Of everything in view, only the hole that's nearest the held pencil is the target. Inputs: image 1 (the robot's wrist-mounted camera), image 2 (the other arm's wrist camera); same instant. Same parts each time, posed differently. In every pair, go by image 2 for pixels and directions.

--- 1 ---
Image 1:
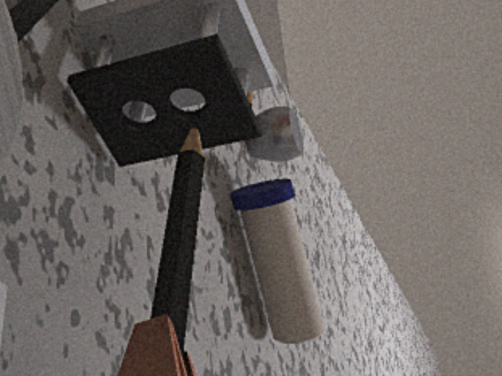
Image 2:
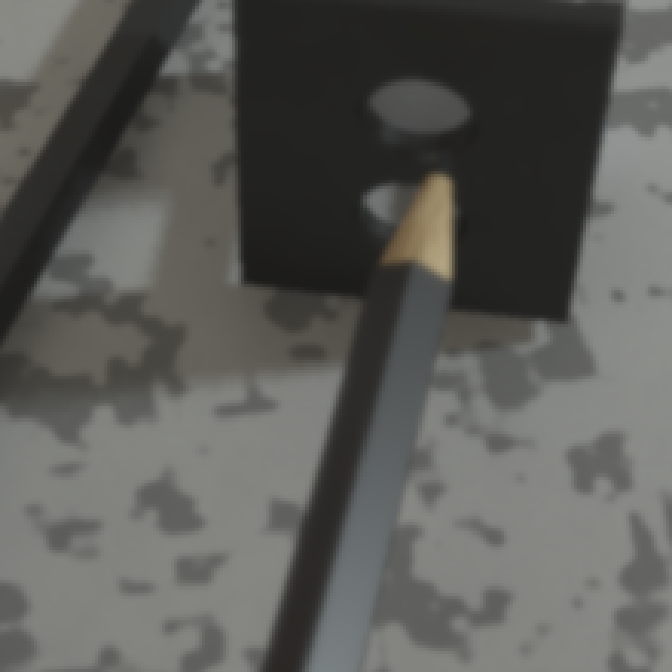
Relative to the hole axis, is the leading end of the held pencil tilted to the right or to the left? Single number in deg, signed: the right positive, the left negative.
+6
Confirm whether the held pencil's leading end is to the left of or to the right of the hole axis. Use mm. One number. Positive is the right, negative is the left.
+3.0
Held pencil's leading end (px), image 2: [446, 152]
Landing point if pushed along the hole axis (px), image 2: [450, 113]

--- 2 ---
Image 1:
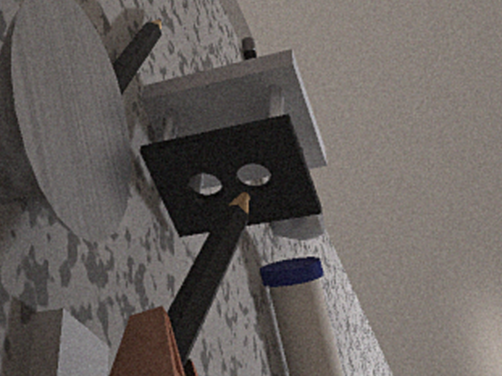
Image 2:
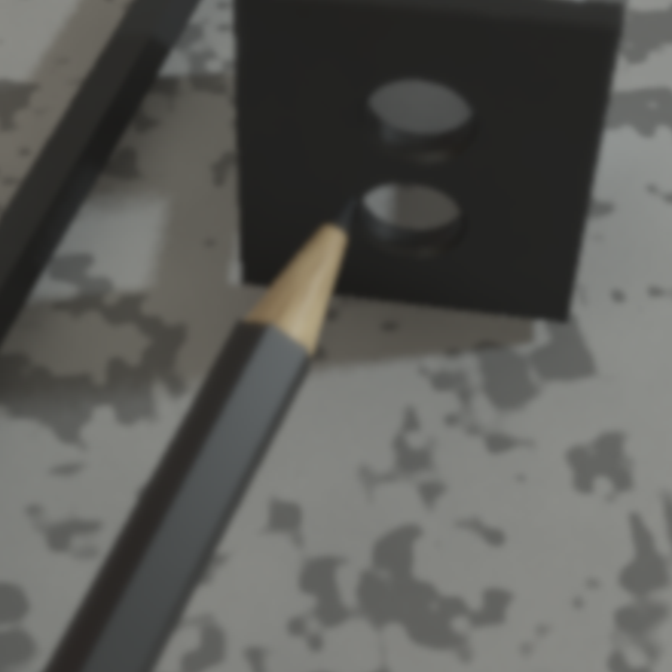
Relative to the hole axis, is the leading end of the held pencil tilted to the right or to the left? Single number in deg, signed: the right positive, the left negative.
+17
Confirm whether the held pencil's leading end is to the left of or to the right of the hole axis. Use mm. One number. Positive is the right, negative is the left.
-5.0
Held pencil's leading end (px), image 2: [352, 199]
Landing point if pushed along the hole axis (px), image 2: [365, 116]

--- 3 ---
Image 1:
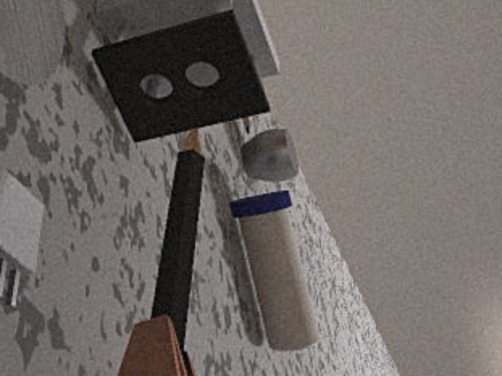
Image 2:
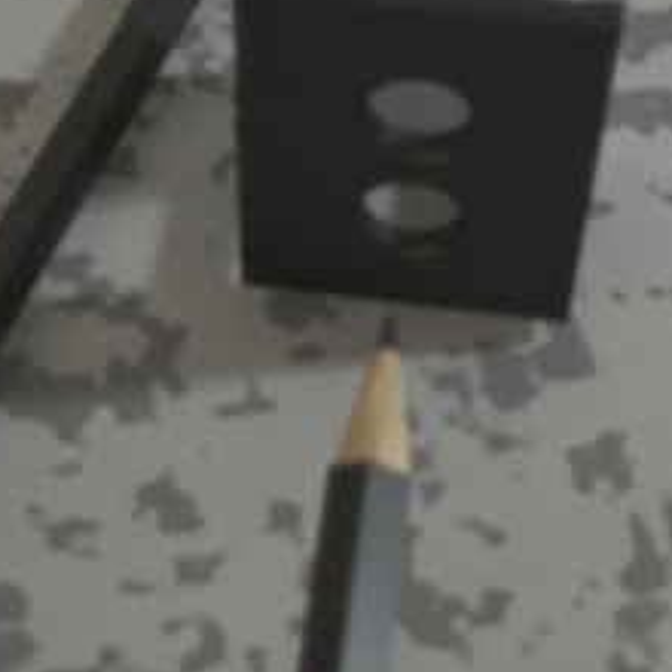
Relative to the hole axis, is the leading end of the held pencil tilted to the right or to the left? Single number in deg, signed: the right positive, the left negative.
0
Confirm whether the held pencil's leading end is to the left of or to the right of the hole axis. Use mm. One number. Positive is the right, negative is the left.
0.0
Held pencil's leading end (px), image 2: [391, 318]
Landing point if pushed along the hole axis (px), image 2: [417, 123]

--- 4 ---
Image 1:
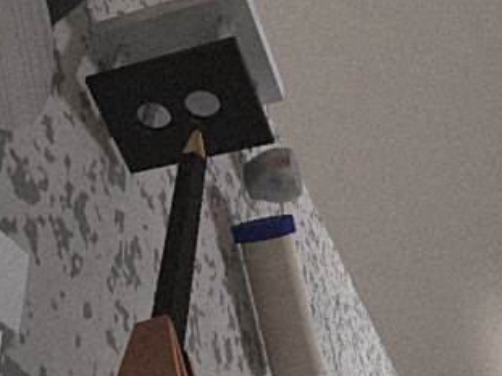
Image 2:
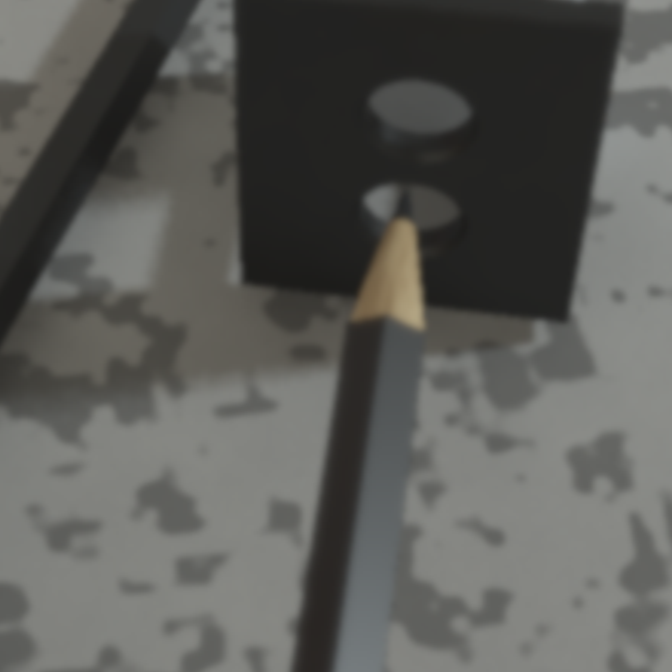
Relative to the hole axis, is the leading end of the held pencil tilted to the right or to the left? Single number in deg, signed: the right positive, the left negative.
0
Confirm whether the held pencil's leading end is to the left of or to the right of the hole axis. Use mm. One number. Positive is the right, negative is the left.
-0.2
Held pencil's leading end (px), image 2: [406, 193]
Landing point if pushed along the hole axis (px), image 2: [415, 125]
